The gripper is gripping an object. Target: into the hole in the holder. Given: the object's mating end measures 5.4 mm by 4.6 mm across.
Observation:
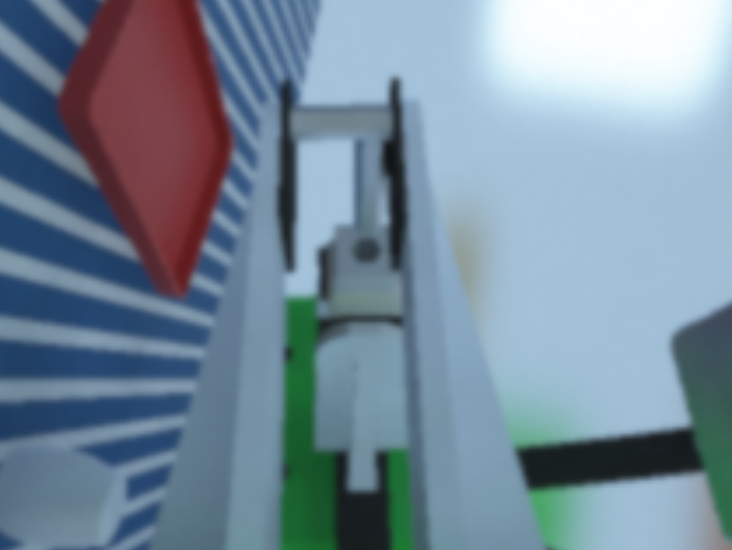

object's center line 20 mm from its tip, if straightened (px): [370, 169]
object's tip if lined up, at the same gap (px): [367, 225]
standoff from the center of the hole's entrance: 11.1 mm
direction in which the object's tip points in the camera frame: [0.01, 0.51, 0.86]
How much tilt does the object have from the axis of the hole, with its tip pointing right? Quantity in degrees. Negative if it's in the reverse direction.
0
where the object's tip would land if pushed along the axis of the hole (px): [366, 249]
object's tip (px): [367, 224]
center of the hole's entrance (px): [366, 250]
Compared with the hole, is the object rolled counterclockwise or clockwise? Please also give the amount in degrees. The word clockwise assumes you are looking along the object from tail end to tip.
Can't tell exactly from this view: somewhere between 15° clockwise and 17° counterclockwise. A closer look or another angle would help.
